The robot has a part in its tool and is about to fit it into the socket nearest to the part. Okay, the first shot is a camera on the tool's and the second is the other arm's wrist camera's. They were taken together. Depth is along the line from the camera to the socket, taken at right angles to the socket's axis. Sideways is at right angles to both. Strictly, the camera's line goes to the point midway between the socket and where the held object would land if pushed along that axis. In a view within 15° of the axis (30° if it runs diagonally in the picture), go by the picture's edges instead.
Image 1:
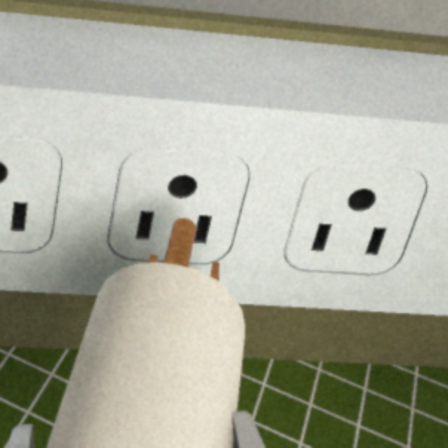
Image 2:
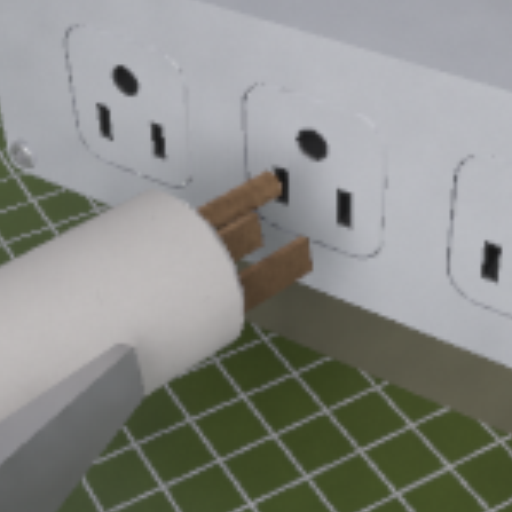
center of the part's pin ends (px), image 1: [185, 249]
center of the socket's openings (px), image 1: [177, 208]
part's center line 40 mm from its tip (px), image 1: [148, 417]
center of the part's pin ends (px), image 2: [279, 213]
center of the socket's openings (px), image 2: [312, 173]
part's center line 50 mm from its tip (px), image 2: [17, 363]
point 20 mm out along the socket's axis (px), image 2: [247, 237]
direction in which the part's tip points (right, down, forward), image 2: [0.76, -0.43, 0.49]
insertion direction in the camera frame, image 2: [0.55, -0.53, 0.65]
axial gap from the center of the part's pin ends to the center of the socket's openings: 11.0 mm
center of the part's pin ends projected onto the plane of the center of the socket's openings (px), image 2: [314, 179]
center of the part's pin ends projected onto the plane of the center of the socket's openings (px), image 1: [178, 213]
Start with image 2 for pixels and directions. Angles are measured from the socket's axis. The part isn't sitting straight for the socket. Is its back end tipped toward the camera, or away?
Away
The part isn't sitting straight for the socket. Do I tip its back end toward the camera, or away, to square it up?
Toward
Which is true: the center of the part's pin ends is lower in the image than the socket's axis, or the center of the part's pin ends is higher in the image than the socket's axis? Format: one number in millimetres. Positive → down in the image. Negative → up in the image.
0.9
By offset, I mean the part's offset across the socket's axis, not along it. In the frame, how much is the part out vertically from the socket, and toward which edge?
0.9 mm, toward the bottom edge
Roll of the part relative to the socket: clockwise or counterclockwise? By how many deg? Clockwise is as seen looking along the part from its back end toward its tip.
counterclockwise, 10°
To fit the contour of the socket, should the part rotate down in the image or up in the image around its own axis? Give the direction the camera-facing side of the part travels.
down
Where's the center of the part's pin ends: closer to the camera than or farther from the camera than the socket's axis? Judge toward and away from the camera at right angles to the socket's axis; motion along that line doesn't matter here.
farther
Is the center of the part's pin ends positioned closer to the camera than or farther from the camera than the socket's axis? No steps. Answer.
farther
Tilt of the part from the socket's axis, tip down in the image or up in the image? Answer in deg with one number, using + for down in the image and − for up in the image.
13
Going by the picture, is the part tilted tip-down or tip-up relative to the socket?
tip-down
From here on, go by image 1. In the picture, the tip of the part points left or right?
right
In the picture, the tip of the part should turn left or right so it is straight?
left
